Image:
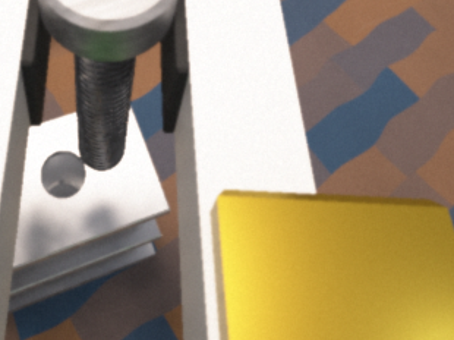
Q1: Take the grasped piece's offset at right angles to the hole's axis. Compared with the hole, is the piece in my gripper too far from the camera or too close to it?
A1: It's too close to the camera.
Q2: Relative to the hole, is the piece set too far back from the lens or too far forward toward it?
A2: Too far forward toward the lens, 6.3 mm.
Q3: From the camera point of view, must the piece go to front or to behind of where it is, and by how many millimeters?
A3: To behind, 6.3 mm
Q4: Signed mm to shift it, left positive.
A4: 8.4 mm
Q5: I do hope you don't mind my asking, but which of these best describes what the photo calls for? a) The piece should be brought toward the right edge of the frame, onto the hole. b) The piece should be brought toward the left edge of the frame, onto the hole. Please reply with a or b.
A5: b
